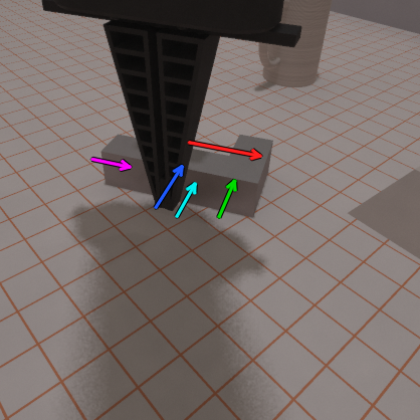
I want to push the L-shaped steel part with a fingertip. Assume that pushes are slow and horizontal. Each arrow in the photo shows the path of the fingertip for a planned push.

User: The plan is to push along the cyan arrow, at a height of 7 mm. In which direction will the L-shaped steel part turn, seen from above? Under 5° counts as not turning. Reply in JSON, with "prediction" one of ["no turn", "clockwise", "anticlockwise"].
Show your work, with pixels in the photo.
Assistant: The push goes from (176, 216) to (194, 183).
In the photo, it goes mostly up.
The center of mass is at (197, 171). Projected to the push's height, it's at (197, 180).
The push's line passes through the center of mass.
Pushing up, through the center of mass, slides it with almost no turn.
Answer: {"prediction": "no turn"}
